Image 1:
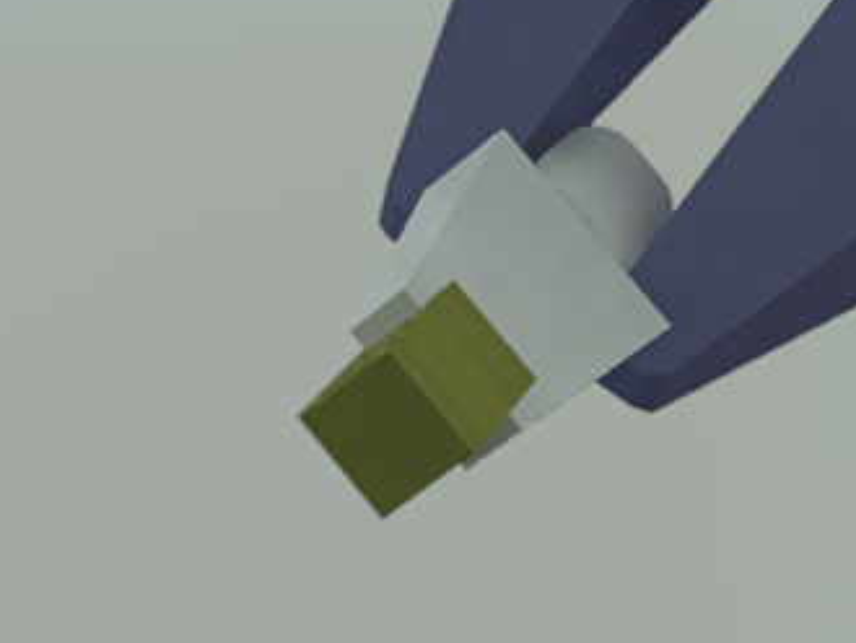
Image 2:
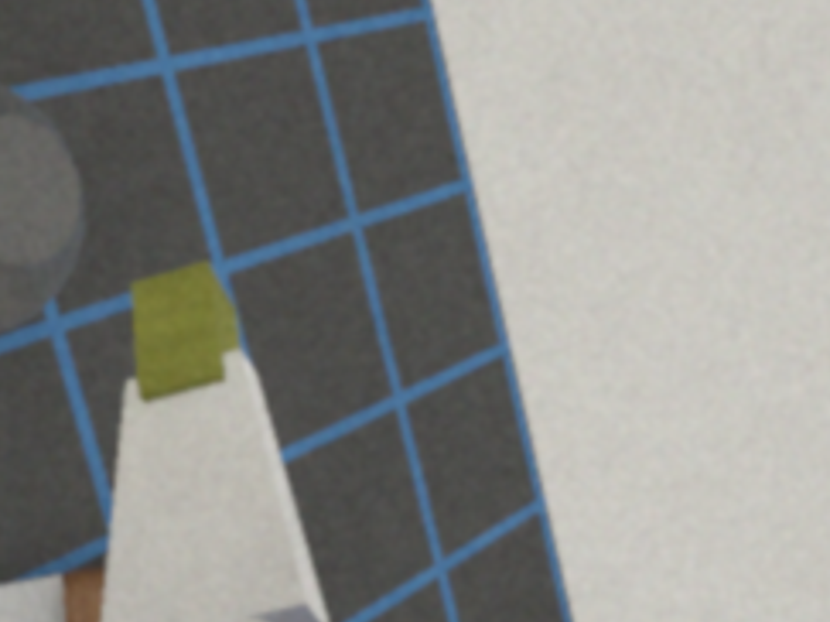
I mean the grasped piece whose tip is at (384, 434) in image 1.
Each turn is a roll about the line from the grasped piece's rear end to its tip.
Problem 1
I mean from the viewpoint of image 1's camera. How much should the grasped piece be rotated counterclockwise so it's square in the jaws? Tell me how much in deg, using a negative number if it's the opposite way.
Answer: 19.3
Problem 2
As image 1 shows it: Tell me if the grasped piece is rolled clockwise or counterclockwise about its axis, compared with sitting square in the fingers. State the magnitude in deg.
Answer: 19.3° clockwise
